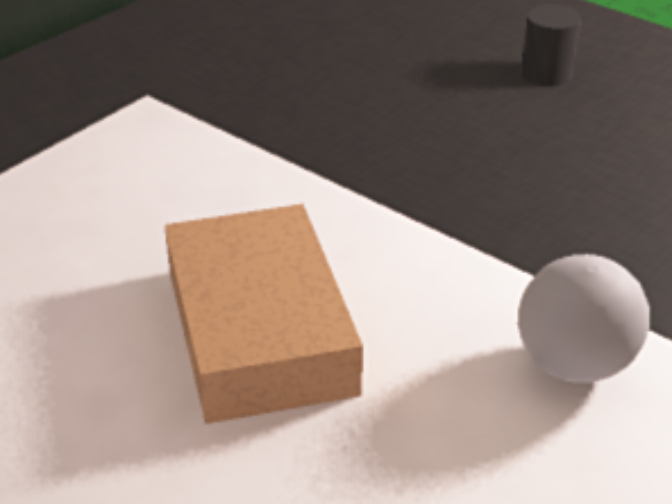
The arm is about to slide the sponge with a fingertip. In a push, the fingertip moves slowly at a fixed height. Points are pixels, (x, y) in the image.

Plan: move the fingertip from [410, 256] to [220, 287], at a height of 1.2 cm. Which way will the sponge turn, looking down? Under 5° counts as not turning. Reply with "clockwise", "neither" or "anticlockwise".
anticlockwise

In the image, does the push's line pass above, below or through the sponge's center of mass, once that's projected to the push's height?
Above it

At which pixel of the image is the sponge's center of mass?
[257, 305]

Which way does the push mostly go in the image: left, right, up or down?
left
